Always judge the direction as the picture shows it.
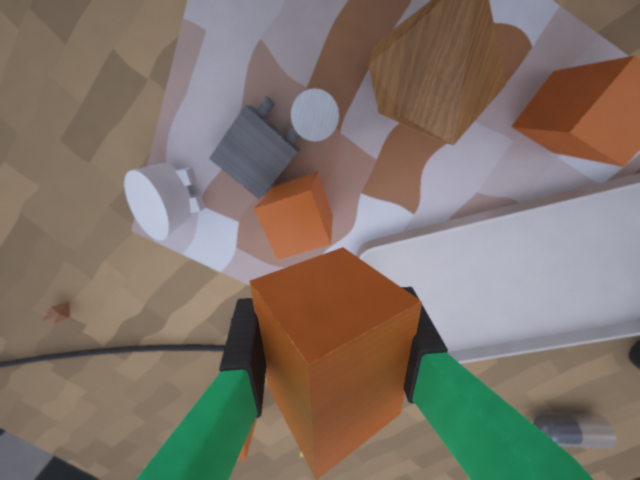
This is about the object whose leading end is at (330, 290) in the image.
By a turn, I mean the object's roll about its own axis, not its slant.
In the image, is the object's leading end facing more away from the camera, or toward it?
toward

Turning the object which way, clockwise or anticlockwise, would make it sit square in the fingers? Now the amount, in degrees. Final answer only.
clockwise, 28°
